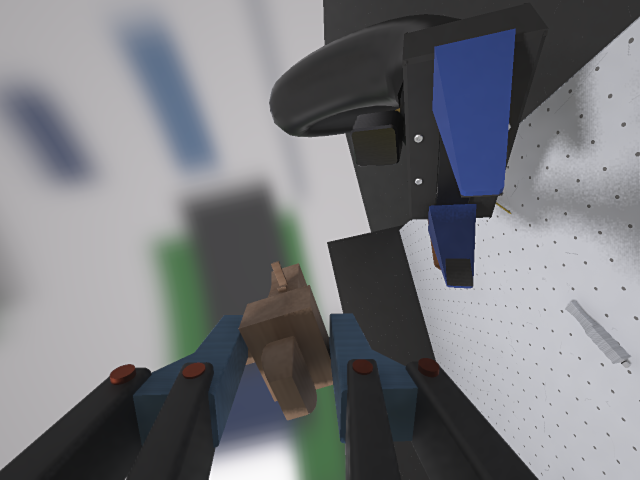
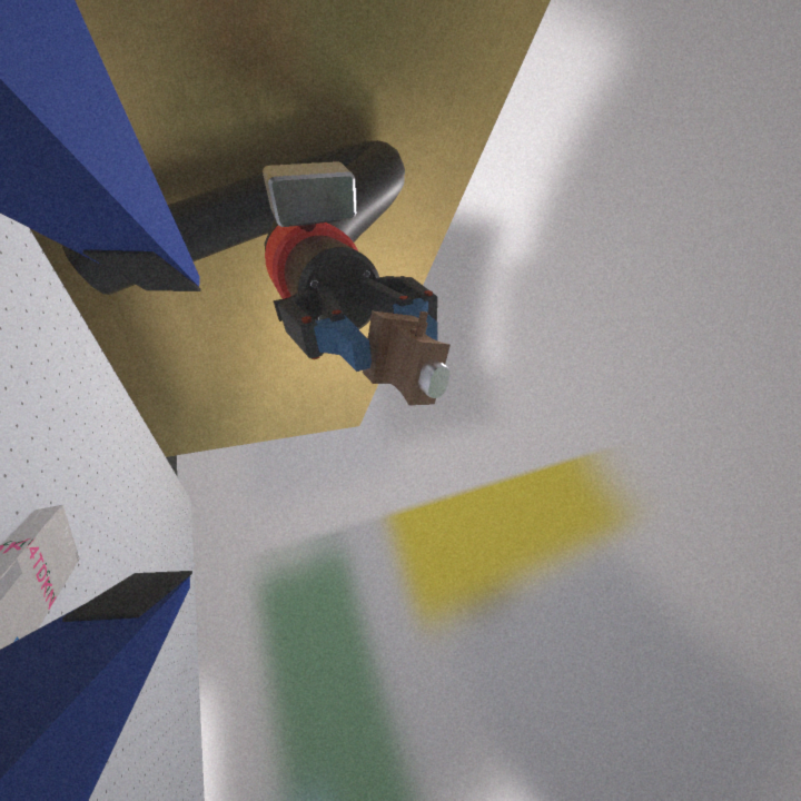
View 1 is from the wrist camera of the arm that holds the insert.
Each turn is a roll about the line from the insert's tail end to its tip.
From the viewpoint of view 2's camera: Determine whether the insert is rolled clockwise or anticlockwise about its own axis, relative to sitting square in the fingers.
Clockwise
